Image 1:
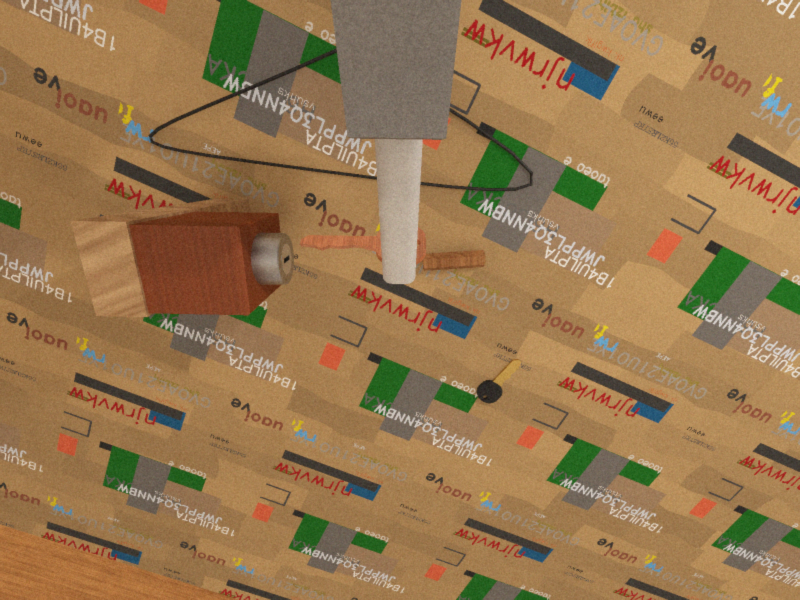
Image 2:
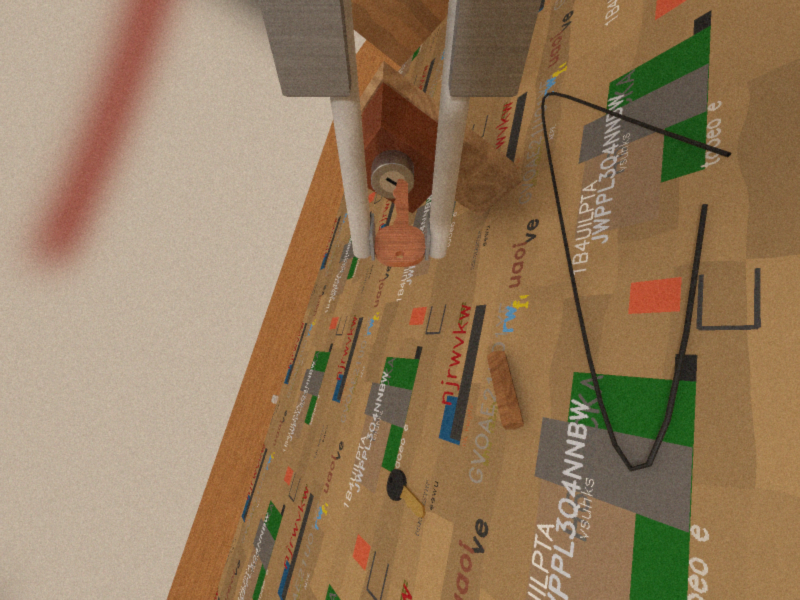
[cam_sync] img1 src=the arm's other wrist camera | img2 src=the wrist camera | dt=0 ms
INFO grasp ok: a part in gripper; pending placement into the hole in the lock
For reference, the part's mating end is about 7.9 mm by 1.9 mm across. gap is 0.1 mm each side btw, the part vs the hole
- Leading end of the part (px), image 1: (300, 242)
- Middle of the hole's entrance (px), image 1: (286, 259)
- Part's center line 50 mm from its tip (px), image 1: (412, 244)
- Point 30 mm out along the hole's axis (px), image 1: (352, 260)
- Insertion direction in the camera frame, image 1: [-1.00, -0.02, 0.01]
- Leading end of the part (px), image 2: (400, 180)
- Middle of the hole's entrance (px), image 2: (392, 182)
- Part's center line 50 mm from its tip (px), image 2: (399, 254)
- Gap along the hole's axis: 7.3 mm
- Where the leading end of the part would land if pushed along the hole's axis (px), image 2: (400, 171)
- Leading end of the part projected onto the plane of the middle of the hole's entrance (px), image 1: (284, 242)
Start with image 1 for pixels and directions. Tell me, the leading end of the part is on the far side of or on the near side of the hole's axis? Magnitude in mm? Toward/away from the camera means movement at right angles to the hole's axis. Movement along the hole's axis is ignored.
Near side, 2.3 mm
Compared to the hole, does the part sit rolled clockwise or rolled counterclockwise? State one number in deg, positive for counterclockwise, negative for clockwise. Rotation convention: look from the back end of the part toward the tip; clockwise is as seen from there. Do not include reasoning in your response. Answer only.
36.3
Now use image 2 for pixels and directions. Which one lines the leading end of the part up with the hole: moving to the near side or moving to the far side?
Far side
